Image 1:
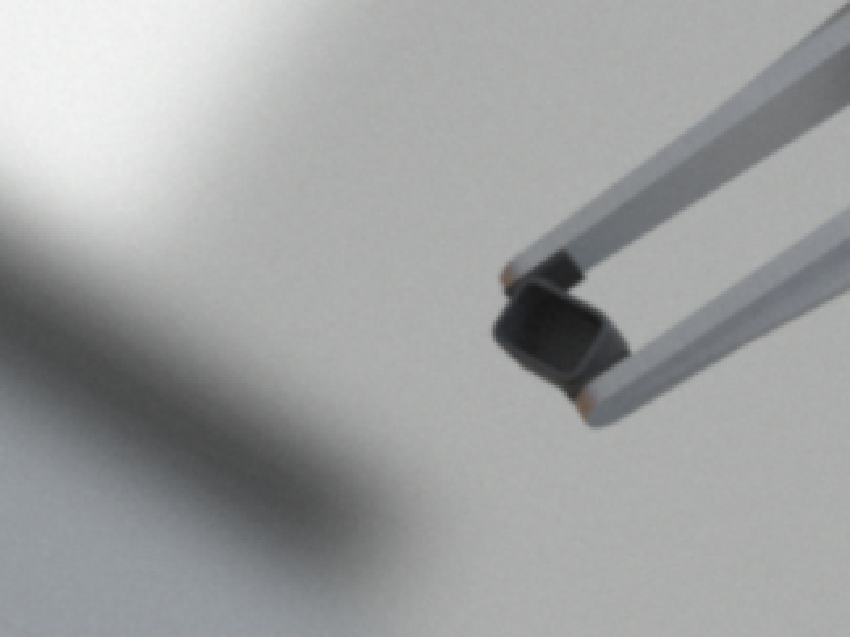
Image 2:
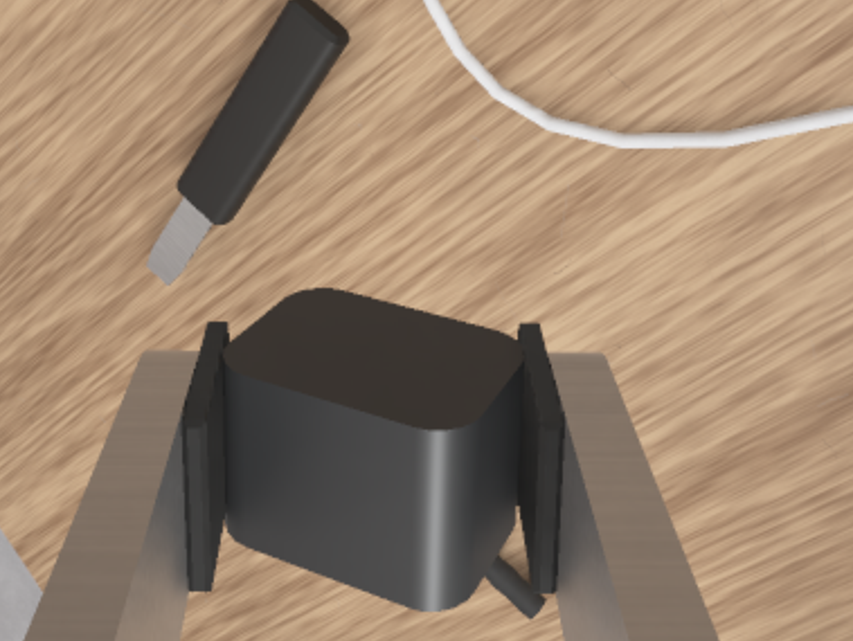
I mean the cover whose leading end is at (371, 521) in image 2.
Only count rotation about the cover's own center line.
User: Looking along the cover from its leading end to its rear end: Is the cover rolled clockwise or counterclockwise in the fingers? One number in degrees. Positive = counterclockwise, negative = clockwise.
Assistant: +27
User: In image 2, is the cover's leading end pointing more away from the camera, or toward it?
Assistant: away
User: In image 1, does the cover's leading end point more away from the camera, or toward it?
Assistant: toward
